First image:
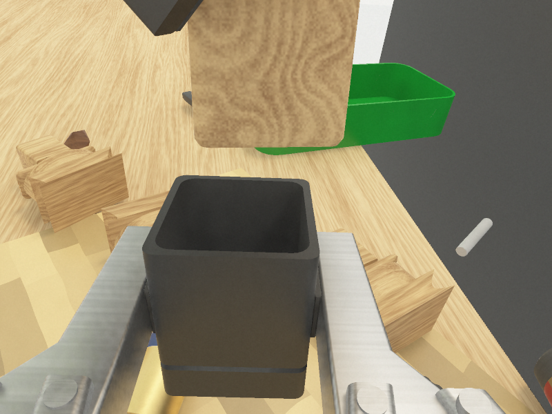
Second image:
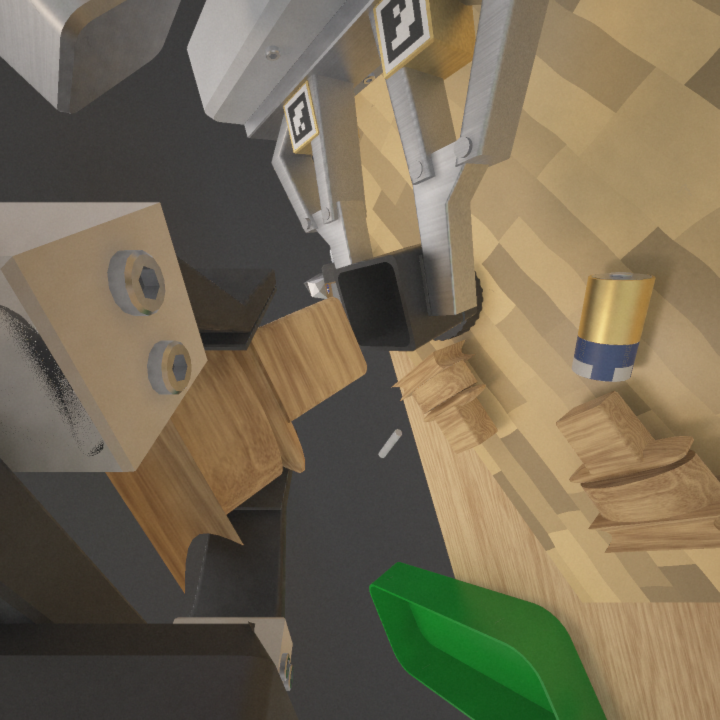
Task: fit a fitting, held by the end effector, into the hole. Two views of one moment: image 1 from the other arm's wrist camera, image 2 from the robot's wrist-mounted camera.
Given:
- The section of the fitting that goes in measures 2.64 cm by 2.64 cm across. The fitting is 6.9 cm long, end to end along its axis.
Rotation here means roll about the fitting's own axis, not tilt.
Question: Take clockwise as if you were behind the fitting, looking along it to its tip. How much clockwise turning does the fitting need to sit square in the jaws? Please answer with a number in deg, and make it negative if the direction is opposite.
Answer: 30
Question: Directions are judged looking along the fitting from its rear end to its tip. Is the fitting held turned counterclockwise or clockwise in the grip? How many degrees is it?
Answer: 30° counterclockwise
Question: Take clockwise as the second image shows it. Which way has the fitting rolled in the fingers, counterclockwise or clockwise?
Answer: counterclockwise
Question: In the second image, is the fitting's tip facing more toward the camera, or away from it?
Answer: away
